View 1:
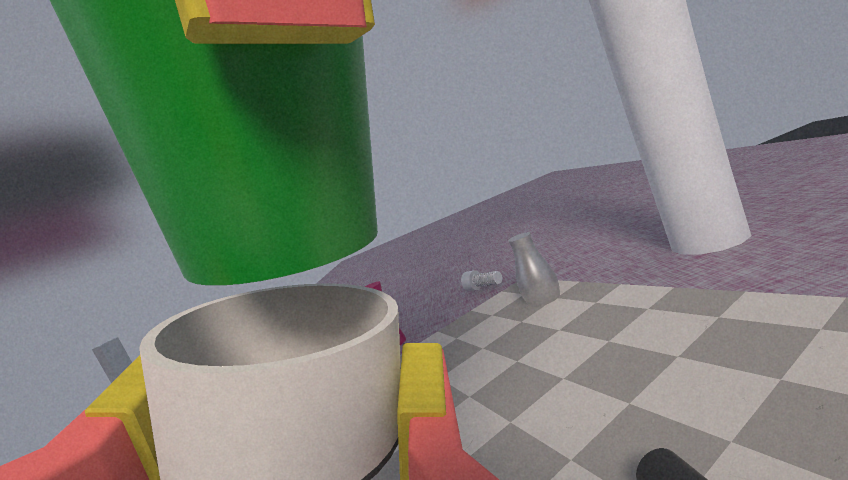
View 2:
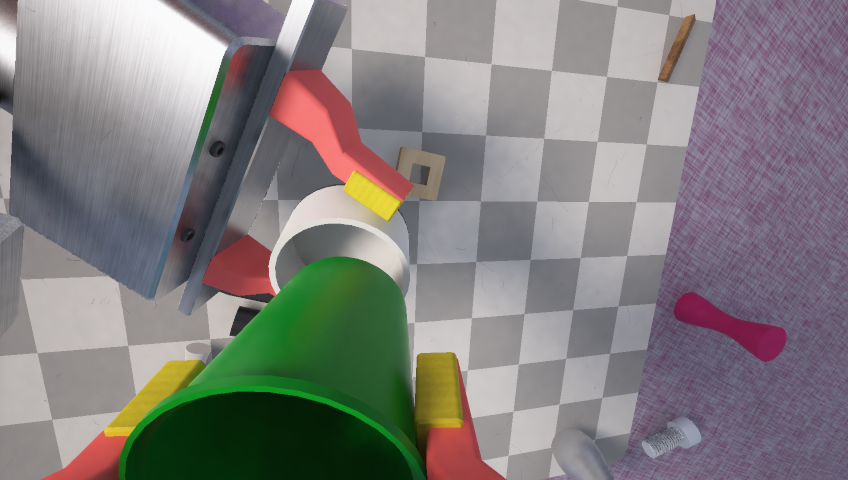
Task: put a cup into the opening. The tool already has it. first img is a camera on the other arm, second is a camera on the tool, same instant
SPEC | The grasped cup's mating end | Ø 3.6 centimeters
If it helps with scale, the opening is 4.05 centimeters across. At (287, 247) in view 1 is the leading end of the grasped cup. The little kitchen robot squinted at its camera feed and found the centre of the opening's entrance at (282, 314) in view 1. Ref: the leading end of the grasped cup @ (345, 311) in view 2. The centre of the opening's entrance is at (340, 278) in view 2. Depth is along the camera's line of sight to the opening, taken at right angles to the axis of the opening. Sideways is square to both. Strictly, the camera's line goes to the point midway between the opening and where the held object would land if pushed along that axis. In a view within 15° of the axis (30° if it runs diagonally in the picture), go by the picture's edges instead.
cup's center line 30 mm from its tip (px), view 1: (246, 85)
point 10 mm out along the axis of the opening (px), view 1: (277, 264)
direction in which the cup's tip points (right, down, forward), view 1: [0.14, 0.95, 0.29]
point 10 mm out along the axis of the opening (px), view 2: (336, 299)
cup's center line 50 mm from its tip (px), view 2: (288, 474)
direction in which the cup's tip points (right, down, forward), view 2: [0.01, -0.39, 0.92]
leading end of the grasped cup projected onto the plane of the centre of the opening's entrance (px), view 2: (350, 284)
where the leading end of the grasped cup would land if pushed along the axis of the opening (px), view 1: (293, 308)
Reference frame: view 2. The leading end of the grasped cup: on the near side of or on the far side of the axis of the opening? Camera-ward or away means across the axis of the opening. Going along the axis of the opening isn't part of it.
far side
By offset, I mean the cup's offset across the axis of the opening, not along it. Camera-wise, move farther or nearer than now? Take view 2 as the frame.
Nearer
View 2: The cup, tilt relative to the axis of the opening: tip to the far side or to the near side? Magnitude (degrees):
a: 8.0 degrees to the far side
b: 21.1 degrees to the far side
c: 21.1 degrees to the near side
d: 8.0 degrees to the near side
a
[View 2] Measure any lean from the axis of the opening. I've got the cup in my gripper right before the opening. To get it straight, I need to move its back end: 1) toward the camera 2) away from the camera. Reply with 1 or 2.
2
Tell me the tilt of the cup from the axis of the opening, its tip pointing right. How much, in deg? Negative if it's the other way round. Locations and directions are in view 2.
5.6
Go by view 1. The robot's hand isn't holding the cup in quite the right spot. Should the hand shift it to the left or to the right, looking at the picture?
It should shift it to the left.
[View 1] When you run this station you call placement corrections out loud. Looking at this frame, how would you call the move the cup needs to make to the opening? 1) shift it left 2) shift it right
1
